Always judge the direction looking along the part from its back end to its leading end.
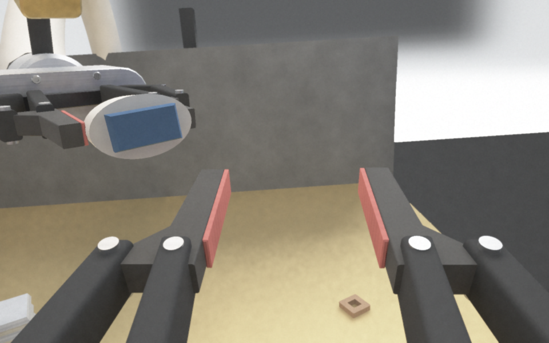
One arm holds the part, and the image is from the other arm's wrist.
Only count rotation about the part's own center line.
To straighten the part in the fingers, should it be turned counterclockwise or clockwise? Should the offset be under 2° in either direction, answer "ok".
Counterclockwise

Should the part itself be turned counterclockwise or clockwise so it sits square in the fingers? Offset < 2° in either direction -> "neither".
Counterclockwise

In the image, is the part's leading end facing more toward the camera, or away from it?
Toward
